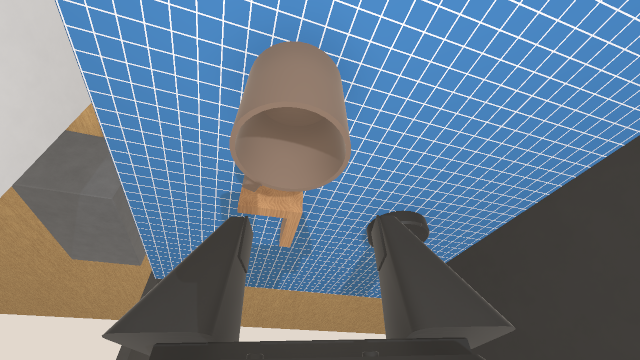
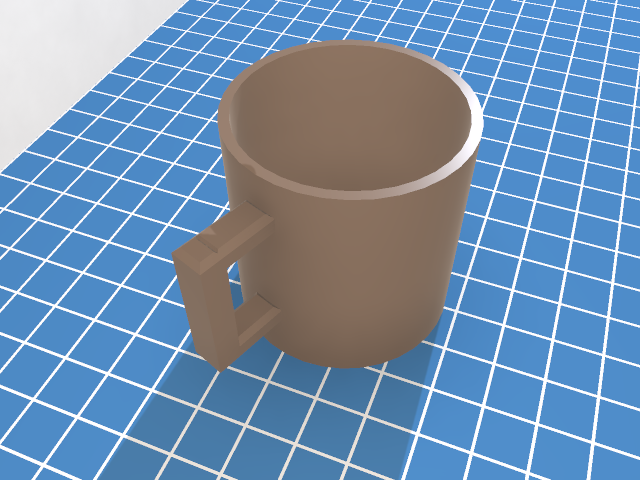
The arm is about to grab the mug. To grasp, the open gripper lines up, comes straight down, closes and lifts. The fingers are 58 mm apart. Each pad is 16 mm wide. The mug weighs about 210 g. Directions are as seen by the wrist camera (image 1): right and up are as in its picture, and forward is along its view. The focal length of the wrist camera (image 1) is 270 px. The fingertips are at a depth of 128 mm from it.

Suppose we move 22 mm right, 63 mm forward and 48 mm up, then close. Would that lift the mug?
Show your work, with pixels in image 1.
Open fingertips: (305, 141) and (387, 141)
Their height above the table: 70 mm
Way in: clear.
The fingers overlap it by 12 mm from their tips.
Width at the pads: 4 mm
Once gripped, the pads press on it about 10° from head-on.
Weight: about 210 g
Center of mass: (290, 117), 42 mm horizontally from the middle of where it's gripped
The pads can hold that.
Answer: Yes

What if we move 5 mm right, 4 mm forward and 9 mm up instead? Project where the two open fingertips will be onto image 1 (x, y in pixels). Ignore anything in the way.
(262, 204) and (381, 203)

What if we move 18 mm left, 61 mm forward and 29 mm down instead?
(247, 251) and (331, 250)
